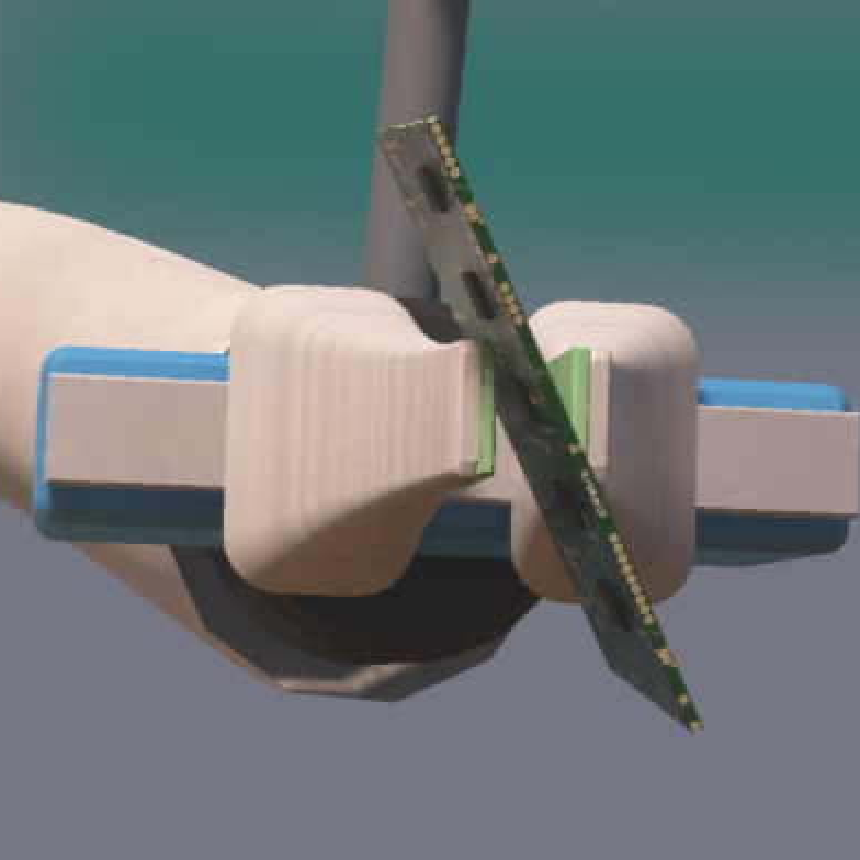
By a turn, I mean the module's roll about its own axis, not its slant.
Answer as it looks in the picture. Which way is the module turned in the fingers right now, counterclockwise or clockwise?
Counterclockwise
